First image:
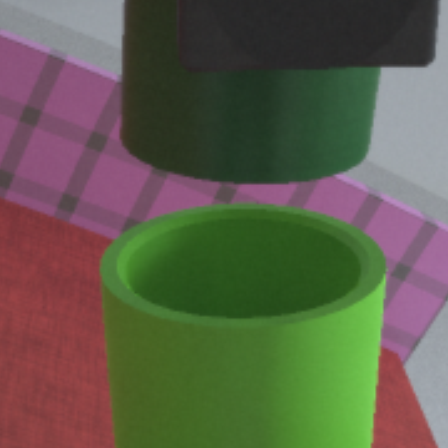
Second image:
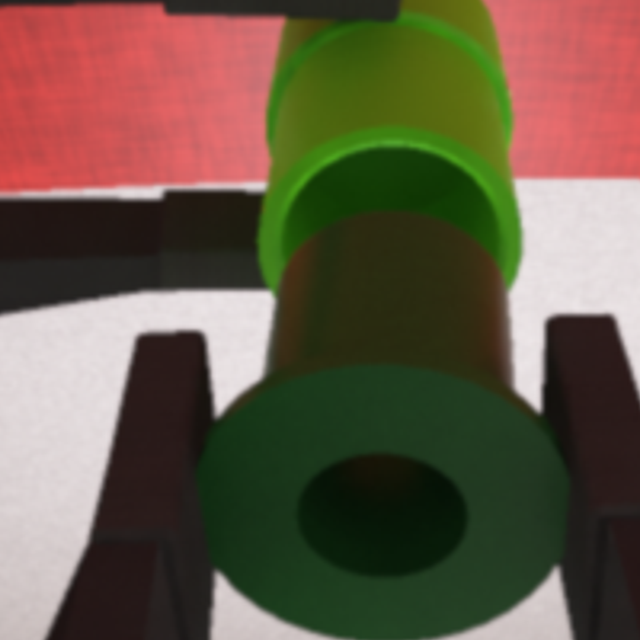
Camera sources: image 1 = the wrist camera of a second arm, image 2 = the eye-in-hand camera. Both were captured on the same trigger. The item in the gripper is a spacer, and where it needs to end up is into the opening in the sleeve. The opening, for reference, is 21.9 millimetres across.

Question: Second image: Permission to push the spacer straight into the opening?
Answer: No. Swing the spacer's back end 3° to the right and 3° nearer to the camera, pivoting on its leading end. Then guide it straight in.
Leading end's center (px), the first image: [245, 134]
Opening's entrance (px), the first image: [243, 257]
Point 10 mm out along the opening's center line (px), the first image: [244, 156]
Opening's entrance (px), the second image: [391, 247]
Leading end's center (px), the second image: [392, 312]
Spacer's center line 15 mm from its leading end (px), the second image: [386, 415]
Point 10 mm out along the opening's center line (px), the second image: [392, 300]
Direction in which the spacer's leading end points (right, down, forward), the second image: [-0.07, -0.67, 0.74]
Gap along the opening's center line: 12.1 mm
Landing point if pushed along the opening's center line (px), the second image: [390, 247]
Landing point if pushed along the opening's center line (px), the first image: [243, 257]
